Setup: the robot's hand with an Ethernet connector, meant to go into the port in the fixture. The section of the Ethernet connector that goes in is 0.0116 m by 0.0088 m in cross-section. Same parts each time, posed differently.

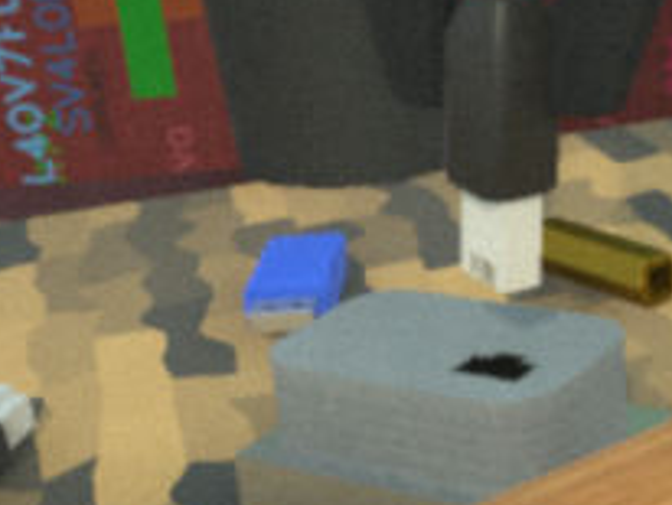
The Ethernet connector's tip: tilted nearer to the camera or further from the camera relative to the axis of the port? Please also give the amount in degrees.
further, 3 degrees
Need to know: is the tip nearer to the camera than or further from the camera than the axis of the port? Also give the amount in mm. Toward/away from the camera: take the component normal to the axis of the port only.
nearer, 2.0 mm
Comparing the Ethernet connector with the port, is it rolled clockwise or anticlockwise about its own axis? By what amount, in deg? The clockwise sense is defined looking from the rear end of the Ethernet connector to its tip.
clockwise, 25 degrees
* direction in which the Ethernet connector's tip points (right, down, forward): [0.01, 0.86, 0.50]

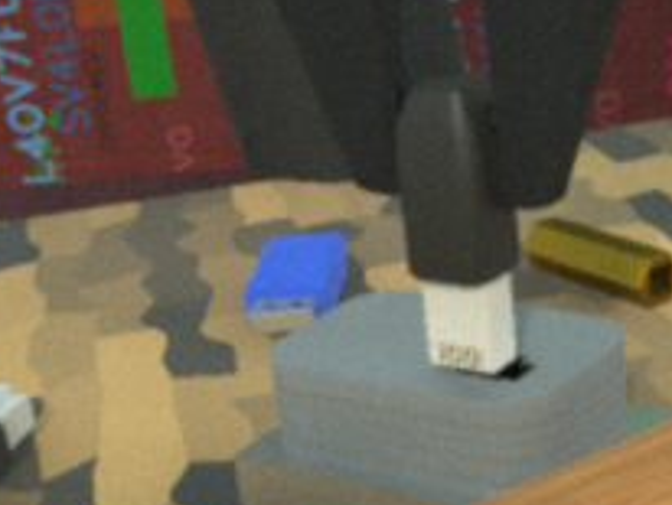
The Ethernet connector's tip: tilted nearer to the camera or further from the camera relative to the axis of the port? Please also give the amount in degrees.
0 degrees
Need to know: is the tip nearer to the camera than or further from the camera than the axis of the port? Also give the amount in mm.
nearer, 4.7 mm
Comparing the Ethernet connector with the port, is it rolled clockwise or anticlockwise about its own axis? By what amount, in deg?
0 degrees
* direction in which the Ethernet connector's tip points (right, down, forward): [0.10, 0.89, 0.45]

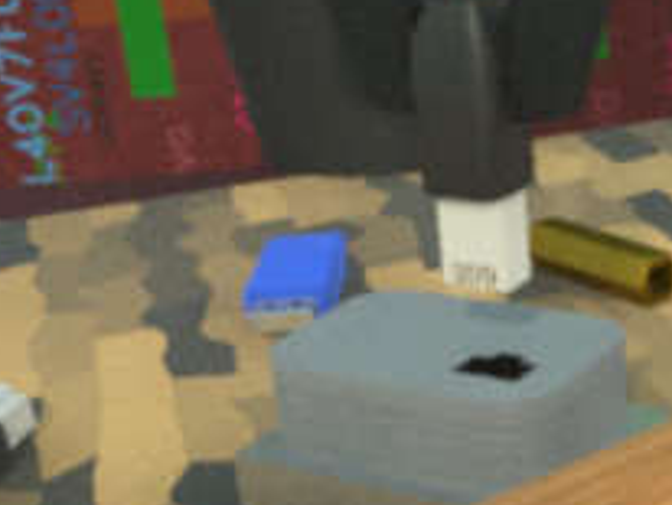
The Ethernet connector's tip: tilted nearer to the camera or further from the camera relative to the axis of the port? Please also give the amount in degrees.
0 degrees
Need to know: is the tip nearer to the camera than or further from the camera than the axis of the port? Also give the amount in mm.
0.0 mm
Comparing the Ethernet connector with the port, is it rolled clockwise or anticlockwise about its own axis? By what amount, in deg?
0 degrees
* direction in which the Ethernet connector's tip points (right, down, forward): [0.10, 0.89, 0.45]

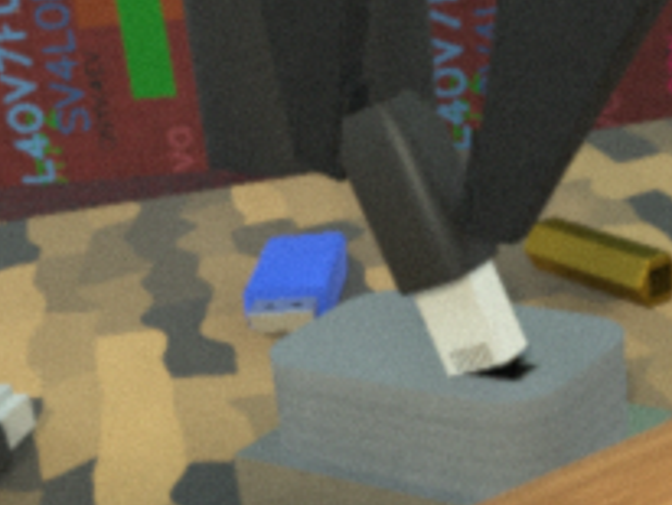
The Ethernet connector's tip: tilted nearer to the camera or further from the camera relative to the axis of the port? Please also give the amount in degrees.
nearer, 10 degrees
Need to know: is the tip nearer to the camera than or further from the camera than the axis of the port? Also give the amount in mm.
nearer, 2.5 mm
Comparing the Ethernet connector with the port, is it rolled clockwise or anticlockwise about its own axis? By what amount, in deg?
clockwise, 1 degree
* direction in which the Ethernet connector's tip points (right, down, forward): [0.40, 0.88, 0.26]

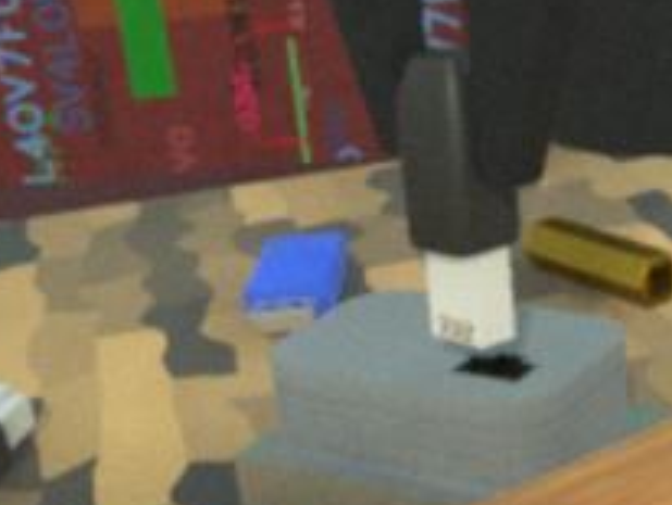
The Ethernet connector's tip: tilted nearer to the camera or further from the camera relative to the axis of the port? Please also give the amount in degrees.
nearer, 3 degrees
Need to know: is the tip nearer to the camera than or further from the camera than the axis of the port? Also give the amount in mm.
nearer, 4.2 mm
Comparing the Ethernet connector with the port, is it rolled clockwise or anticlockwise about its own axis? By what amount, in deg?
clockwise, 15 degrees
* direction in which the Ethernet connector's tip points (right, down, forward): [0.09, 0.91, 0.40]

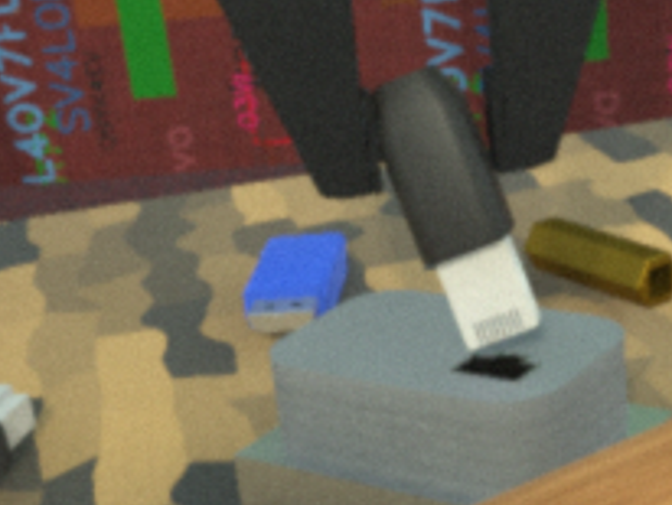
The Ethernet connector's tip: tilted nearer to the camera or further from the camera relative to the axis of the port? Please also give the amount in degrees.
nearer, 11 degrees
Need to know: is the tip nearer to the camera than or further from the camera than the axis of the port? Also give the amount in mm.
further, 3.1 mm
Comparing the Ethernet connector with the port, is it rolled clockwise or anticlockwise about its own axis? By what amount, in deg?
anticlockwise, 28 degrees
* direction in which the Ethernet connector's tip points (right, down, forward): [0.37, 0.90, 0.24]

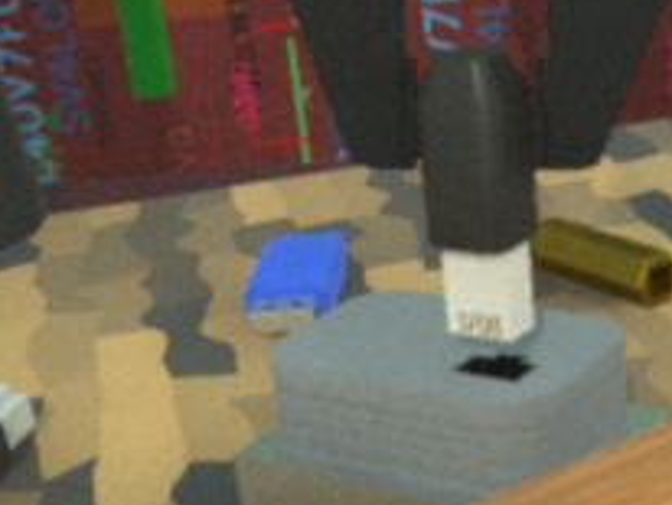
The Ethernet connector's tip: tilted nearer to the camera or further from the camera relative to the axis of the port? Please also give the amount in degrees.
0 degrees
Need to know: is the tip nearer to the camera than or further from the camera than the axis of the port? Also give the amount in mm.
0.0 mm
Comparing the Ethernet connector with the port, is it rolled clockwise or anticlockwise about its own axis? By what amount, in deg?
0 degrees
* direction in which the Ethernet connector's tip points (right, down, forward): [0.10, 0.89, 0.45]

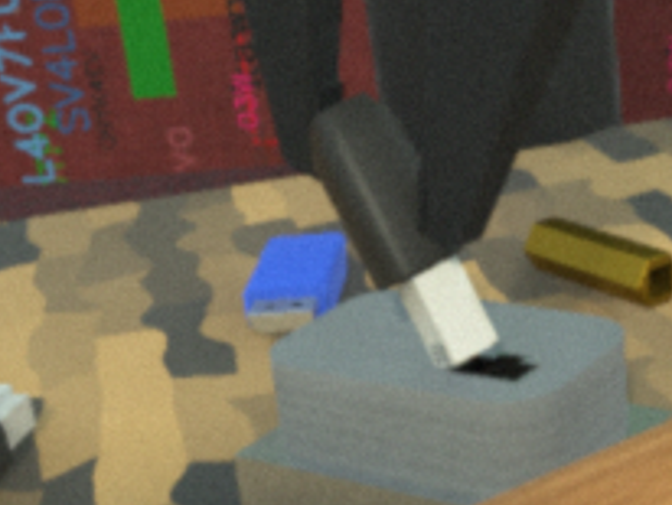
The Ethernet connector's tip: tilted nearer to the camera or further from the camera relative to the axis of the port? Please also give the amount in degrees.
nearer, 18 degrees
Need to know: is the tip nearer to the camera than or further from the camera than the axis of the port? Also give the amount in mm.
nearer, 1.9 mm
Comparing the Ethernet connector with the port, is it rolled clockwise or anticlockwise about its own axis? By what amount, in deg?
clockwise, 35 degrees
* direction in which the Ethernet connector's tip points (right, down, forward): [0.46, 0.88, 0.13]
